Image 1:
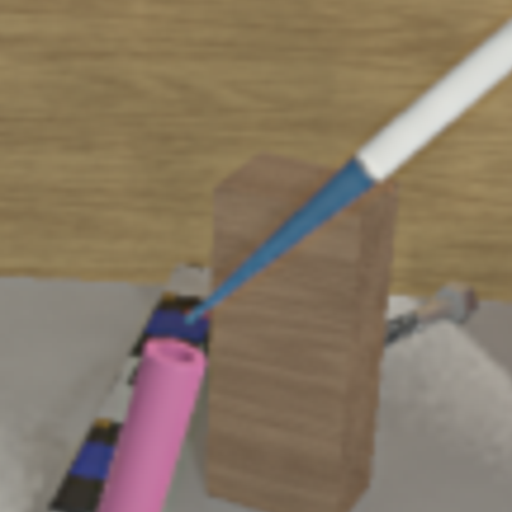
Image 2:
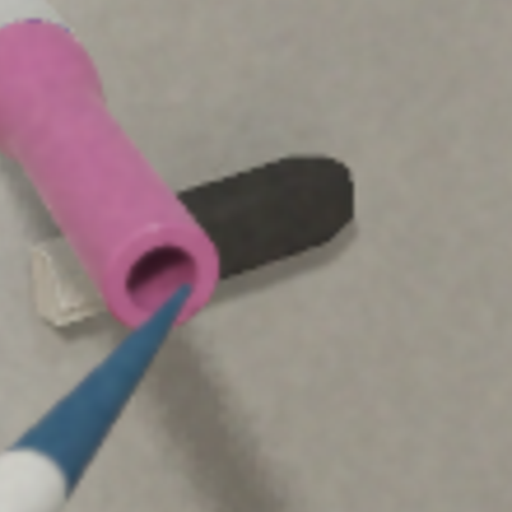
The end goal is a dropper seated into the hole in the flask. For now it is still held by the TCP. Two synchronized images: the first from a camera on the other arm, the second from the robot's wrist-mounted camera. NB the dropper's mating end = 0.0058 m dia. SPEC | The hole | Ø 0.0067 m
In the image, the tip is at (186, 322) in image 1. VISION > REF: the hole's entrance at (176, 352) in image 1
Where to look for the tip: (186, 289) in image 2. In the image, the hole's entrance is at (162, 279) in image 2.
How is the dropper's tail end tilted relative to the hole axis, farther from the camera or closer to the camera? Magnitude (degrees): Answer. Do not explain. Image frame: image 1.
5° farther
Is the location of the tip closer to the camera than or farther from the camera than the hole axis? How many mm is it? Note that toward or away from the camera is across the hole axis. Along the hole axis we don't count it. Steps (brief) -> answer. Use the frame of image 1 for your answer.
Image 1: tip at (186, 322), hole at (176, 352)
Image 2: tip at (186, 289), hole at (162, 279)
Let g be the gap along the axis, d the offset away from image 1's camera, and s the offset to the right in image 1
s ≈ 0.2 mm
In image 1 it looks 5.3 mm out along the axis: 0.92 g + 0.38 d = 5.3
In image 2 it looks 1.2 mm across the axis (right is positive): -0.72 d - 0.7 s = 1.2
Solving: g = 6.5 mm, d = -1.9 mm
Answer: 1.9 mm closer
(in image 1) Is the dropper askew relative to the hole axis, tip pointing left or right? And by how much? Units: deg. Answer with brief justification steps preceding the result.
Tip at (186, 322)
50 mm back along its center line: (418, 124)
If it were straight, that would be at (271, 32)
The difference has a component of 169.0 px right
At about 6.41 px/mm, that's 169.0 / 6.41 = 26.4 mm
Its tail end leans asin(26.4 / 50) = 32° that way, so its tip points left
Answer: 32° left
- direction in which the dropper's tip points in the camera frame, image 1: [-0.75, 0.61, 0.27]
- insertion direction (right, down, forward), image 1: [-0.28, 0.86, 0.43]
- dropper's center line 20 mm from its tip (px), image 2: (115, 379)
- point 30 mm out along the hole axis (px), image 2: (267, 432)
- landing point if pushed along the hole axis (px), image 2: (165, 260)
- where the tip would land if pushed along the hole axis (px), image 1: (175, 356)
